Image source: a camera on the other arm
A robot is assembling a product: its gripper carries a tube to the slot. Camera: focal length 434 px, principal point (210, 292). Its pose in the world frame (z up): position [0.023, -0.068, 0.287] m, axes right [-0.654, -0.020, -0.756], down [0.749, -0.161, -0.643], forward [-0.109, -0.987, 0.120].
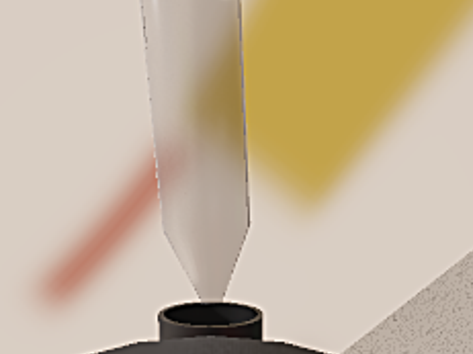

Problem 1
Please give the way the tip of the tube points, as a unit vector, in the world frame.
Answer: [0.64, -0.44, -0.63]
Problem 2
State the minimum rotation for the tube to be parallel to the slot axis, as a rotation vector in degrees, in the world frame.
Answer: [2, -3, 5]
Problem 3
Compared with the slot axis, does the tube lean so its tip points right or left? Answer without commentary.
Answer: Right
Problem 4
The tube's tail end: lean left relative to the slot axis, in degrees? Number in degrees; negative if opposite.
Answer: 3.7
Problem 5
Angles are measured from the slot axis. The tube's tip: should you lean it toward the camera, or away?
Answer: toward
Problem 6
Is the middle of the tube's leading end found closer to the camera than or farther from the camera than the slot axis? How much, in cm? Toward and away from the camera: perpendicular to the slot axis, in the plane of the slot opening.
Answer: Hard to tell from this view: probably between 0.20 cm closer and 1.00 cm farther. I'd look again from closer, or from another side.
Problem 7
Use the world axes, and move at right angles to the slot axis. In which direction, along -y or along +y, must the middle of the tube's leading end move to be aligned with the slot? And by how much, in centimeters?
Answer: Unclear from this view: probably between 0.20 cm -y and 1.10 cm +y. A closer look or another angle would help.
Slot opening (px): (210, 312)
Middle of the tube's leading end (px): (211, 301)
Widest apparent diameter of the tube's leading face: 21 px
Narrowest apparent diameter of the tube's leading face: 6 px
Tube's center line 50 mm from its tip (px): (200, 141)
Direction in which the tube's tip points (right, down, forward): [0.07, 0.96, 0.29]
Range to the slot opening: 14.4 cm
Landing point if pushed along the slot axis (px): (211, 313)
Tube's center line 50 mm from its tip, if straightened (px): (211, 142)
